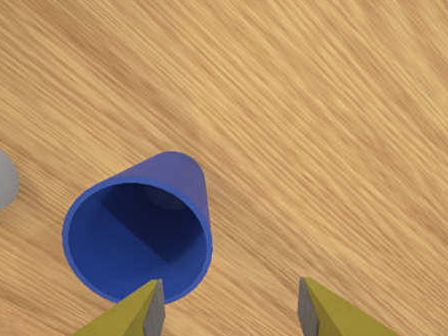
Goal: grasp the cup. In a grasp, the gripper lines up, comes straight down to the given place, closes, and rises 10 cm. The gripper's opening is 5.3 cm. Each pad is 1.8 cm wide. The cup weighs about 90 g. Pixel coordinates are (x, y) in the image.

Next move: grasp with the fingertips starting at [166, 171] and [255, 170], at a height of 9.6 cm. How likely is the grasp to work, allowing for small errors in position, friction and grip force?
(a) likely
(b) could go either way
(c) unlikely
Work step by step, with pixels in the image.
Way in: a finger hits the cup at [160, 188].
Answer: c
